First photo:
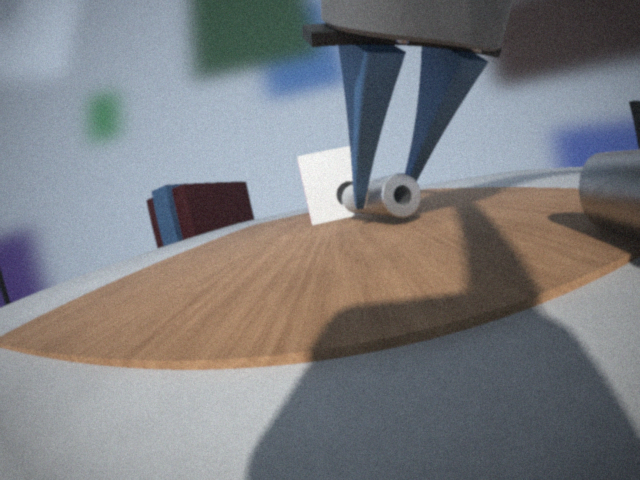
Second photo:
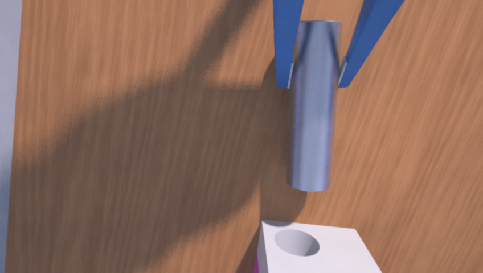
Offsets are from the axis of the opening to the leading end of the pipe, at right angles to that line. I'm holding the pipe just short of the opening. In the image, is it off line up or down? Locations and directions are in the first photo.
down
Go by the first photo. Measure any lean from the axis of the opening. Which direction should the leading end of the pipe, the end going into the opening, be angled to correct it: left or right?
right
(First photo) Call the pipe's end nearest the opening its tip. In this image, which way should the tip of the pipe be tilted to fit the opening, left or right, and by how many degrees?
Right, 7 degrees
